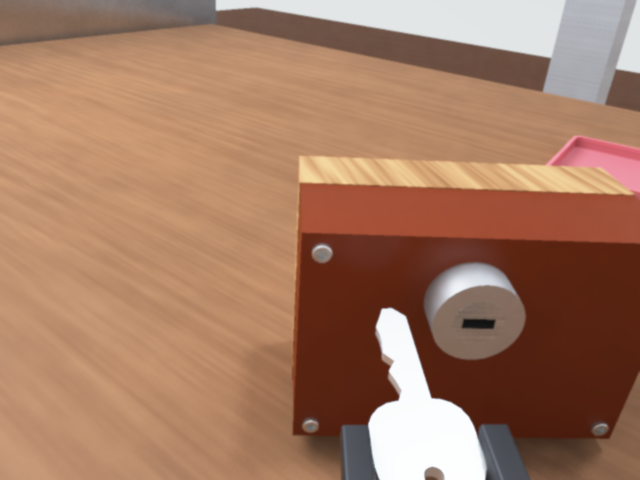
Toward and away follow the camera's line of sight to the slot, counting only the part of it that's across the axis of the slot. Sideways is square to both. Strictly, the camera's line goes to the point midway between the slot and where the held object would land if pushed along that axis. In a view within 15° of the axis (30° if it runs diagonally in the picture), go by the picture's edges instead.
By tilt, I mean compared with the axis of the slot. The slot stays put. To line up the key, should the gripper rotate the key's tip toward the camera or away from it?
Rotate the tip 9° away from the camera.

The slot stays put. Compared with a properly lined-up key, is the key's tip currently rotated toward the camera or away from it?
The tip is rotated 9° toward the camera.

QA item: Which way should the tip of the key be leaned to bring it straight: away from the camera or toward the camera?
The tip should be leaned 9° away from the camera.

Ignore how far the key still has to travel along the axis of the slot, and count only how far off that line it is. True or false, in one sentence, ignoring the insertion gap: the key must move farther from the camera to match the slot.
True, it must move farther from the camera.

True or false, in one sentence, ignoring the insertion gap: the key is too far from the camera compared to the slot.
False, it is not too far from the camera.

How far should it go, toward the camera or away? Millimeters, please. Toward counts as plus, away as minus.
-14.8 mm

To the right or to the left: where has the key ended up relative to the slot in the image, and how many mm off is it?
To the left, 20.8 mm
